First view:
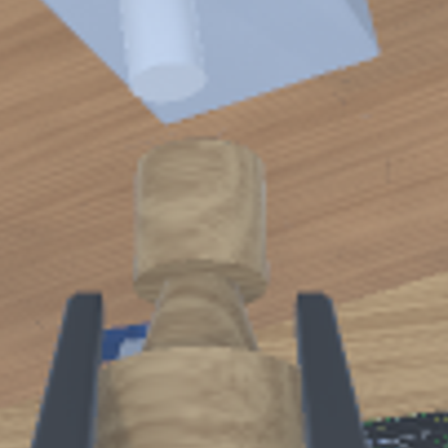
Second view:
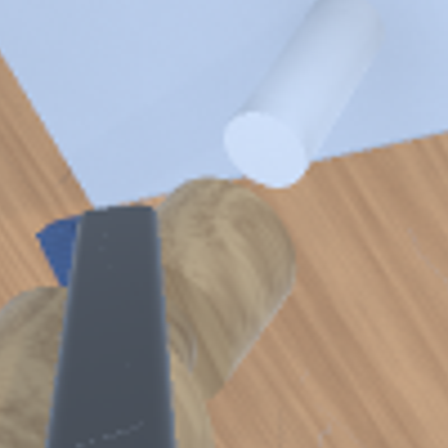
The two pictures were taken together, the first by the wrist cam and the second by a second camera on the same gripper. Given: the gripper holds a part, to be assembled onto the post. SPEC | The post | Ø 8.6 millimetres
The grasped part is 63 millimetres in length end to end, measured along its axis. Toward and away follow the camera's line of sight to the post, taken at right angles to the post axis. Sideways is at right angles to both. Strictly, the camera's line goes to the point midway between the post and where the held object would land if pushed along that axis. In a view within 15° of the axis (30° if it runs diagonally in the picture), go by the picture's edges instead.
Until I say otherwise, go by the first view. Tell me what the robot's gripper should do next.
Tilt the part's back end 8° right, pivoting on its leading end. Shift the part 2.1 mm left and 0.8 mm away from the camera. Then push it straight on.

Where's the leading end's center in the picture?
(200, 167)

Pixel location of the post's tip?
(168, 82)

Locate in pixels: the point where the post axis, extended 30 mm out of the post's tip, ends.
(205, 333)

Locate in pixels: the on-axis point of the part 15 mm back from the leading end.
(200, 297)

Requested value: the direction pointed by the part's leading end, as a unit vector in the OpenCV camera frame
[0.00, -0.83, 0.56]

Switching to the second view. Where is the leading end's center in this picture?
(228, 245)

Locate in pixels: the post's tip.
(264, 150)

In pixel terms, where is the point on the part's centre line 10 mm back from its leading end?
(177, 306)

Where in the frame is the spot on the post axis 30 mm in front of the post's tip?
(121, 369)

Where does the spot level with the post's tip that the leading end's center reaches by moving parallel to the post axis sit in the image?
(276, 169)

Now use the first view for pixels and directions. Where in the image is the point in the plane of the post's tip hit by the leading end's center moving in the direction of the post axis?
(186, 76)

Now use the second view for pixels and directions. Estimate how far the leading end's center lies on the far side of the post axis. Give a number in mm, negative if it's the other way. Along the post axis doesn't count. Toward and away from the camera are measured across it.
1.2

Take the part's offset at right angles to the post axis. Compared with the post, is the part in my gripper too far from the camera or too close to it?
It's too far from the camera.
